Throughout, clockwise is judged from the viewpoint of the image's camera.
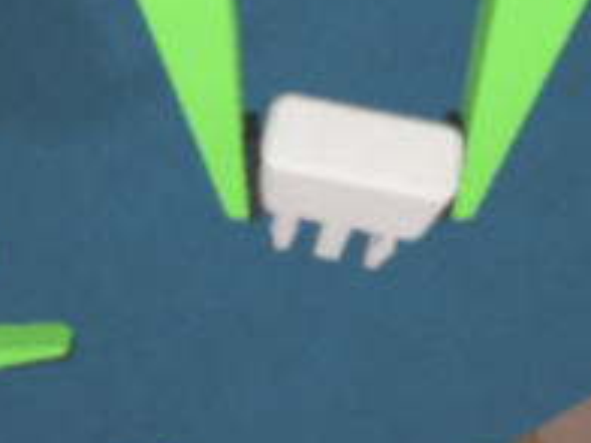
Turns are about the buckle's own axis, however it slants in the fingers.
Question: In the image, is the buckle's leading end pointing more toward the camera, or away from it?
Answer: away
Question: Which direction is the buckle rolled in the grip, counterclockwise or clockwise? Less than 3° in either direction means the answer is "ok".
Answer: clockwise
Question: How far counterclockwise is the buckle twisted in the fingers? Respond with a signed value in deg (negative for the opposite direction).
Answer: -11
